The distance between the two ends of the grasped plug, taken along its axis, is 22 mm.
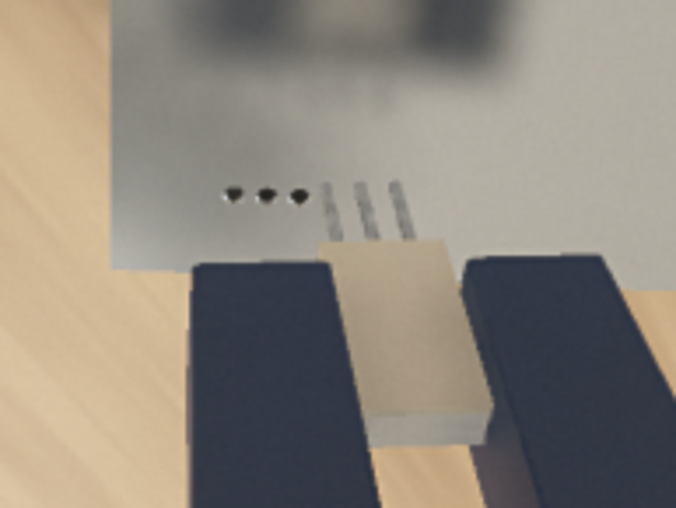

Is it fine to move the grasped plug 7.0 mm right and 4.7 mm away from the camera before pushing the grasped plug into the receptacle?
No. That move goes the wrong way. Tilt the grasped plug's back end 5 deg left, pivoting on its tip. Shift the grasped plug 7.0 mm left and 4.7 mm away from the camera. Then slide it straight in.
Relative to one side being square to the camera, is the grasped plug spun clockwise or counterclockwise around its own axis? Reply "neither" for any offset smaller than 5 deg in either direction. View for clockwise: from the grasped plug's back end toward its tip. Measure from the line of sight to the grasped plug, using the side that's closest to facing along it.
clockwise
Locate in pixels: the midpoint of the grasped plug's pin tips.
(360, 186)
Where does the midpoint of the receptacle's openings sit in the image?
(266, 196)
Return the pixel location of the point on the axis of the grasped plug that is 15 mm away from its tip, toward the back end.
(398, 342)
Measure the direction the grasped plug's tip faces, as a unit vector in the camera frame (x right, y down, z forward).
[-0.03, -0.61, 0.79]
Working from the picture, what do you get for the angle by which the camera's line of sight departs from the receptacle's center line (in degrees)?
42
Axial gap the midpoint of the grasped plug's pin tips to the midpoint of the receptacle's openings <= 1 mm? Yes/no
no
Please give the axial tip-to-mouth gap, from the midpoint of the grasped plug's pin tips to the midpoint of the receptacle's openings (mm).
4.9
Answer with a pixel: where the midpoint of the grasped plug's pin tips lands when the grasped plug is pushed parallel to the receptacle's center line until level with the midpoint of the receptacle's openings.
(355, 143)
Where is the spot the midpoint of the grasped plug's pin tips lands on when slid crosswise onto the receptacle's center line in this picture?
(268, 239)
